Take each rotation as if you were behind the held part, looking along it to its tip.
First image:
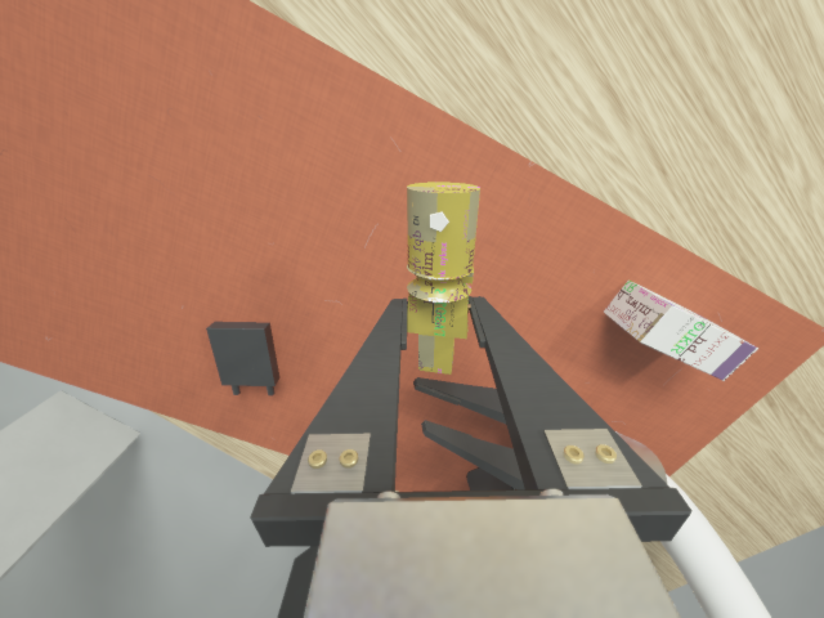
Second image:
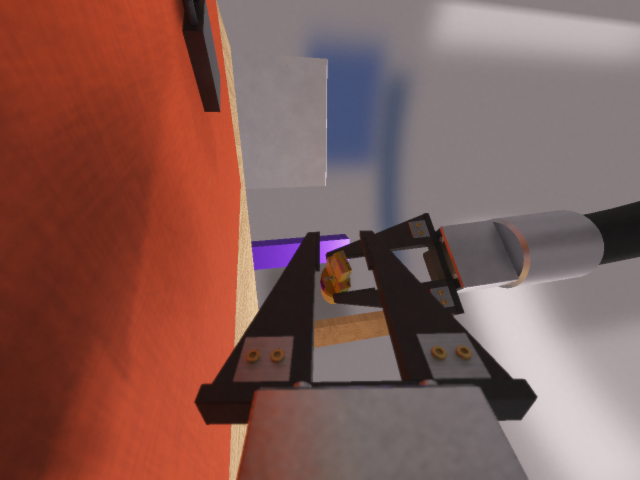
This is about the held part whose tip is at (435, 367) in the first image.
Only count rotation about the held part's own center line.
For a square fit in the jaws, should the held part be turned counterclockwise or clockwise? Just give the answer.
Counterclockwise
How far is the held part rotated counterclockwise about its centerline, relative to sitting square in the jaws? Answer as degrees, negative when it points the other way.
-12
